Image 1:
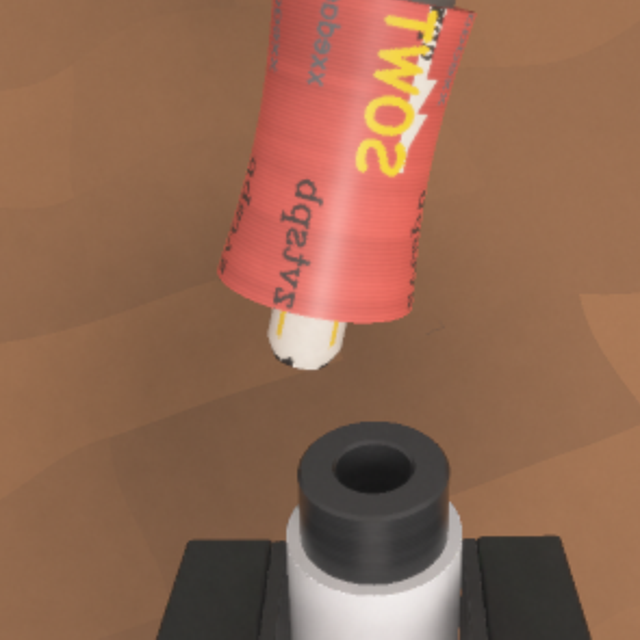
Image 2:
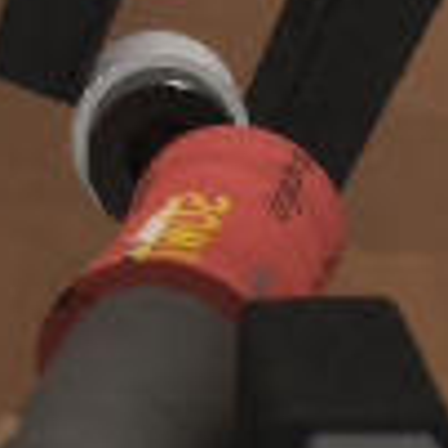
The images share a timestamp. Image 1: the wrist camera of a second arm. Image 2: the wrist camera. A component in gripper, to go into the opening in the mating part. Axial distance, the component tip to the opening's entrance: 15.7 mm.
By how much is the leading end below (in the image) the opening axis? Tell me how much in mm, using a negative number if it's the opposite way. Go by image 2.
0.0
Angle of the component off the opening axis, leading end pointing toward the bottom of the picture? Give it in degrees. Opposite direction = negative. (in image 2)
-7
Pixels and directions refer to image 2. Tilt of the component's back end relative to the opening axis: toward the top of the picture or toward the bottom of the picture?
down
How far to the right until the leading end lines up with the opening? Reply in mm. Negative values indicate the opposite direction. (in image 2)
-7.7
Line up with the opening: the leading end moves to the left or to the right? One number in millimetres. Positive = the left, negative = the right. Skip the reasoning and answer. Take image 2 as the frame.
7.7
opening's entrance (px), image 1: [373, 465]
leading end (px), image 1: [300, 358]
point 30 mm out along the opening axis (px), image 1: [371, 217]
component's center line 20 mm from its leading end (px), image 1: [340, 167]
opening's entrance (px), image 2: [164, 159]
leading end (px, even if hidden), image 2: [252, 197]
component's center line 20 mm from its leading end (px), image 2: [208, 284]
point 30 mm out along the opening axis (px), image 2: [179, 239]
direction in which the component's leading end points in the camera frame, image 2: [0.29, -0.38, 0.88]
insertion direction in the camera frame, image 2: [0.01, -0.26, 0.96]
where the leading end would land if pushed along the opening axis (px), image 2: [238, 159]
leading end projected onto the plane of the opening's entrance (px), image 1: [305, 484]
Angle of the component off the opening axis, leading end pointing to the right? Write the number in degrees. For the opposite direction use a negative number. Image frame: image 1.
-13
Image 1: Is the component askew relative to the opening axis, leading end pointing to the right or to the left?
left
